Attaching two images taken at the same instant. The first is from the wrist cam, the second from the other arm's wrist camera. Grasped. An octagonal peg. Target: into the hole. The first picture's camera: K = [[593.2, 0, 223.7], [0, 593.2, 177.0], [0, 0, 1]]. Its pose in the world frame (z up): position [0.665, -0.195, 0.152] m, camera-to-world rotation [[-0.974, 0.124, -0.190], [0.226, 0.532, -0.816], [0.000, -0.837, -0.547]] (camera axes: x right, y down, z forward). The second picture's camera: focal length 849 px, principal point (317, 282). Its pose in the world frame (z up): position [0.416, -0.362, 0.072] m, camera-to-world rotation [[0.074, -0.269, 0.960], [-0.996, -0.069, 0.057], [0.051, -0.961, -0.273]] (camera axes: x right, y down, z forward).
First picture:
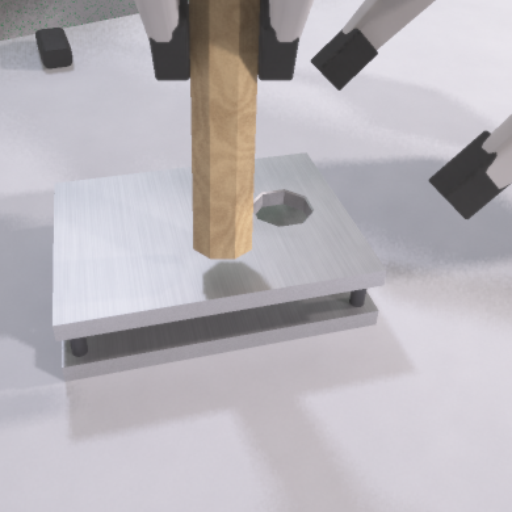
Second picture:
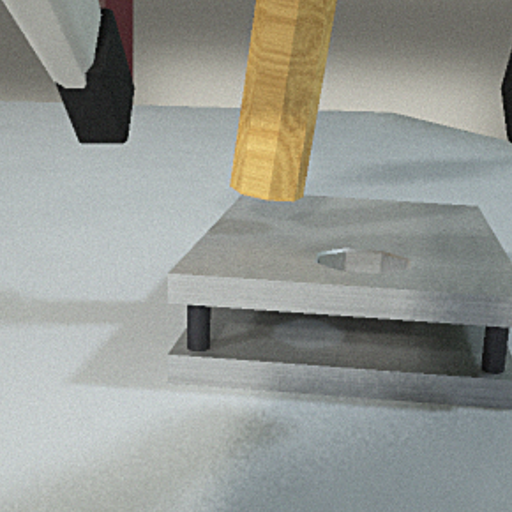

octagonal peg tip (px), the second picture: (266, 191)
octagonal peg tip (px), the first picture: (222, 243)
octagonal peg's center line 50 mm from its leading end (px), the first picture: (223, 87)
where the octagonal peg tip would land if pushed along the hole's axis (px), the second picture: (265, 227)
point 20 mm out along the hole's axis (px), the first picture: (284, 160)
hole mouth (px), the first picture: (281, 207)
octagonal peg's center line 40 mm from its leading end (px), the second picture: (291, 33)
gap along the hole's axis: 9.5 mm
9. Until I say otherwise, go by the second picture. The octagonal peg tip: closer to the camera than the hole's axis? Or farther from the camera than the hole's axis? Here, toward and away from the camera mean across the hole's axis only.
farther
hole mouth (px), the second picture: (362, 260)
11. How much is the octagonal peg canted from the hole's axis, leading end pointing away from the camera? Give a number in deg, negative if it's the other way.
3
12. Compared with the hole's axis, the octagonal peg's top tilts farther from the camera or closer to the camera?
closer
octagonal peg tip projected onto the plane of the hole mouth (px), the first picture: (222, 266)
